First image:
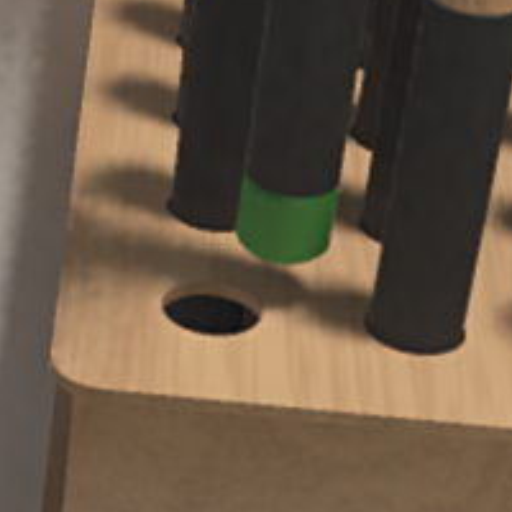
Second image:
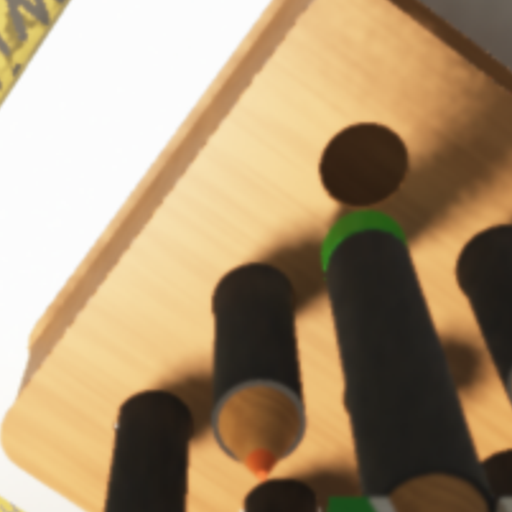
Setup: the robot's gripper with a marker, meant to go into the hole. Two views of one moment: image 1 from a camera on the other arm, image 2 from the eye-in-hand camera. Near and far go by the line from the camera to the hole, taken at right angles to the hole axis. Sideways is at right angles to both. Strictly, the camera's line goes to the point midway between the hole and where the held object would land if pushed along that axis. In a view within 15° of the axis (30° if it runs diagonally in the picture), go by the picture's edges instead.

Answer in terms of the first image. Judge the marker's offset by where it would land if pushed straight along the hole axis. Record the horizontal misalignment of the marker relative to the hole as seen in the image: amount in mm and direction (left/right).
8 mm right
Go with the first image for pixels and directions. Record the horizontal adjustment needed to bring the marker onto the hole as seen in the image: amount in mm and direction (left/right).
8 mm left
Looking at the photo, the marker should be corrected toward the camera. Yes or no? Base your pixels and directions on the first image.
Yes
